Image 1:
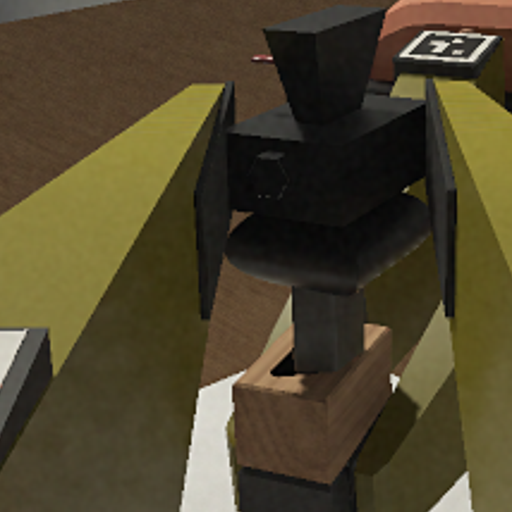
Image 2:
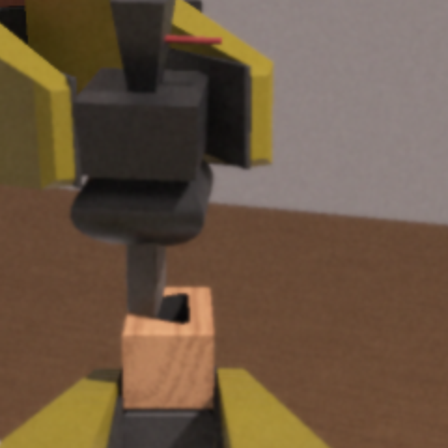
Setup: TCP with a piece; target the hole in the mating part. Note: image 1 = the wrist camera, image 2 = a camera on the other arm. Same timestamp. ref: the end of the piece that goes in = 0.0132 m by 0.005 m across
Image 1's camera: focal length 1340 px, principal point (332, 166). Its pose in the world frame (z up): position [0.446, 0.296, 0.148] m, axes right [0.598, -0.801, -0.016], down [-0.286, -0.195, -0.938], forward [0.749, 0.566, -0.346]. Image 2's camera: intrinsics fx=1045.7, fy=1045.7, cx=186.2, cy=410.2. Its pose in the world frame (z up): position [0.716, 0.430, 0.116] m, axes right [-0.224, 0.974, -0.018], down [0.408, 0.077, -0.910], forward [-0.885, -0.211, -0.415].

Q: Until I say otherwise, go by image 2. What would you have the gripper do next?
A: Swing the piece's back end 4° to the far side, pivoting on its leading end. Roll it 5° counterclockwise, as seen from its back end. Move the piece 3.5 mm right and 1.1 mm to the near side. Then slide it straight in.
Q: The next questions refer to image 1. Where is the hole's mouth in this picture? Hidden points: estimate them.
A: (313, 353)
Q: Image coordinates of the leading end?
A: (335, 357)
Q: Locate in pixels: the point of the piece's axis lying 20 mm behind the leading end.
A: (331, 209)
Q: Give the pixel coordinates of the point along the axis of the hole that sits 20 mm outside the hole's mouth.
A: (307, 211)
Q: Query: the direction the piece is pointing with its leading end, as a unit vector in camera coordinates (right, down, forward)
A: [0.02, 0.96, 0.28]
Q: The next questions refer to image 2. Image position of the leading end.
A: (145, 302)
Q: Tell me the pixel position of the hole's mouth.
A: (168, 308)
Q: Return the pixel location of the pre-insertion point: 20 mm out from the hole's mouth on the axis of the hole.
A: (167, 176)
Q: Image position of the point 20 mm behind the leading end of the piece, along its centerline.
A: (145, 173)
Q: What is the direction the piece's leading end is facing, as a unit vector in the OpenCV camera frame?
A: [-0.02, 0.88, 0.47]
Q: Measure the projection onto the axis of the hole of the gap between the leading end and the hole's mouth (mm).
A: 0.6
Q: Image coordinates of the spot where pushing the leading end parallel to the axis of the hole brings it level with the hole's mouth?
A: (145, 305)
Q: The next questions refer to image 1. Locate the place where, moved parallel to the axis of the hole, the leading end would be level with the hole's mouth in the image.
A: (335, 361)
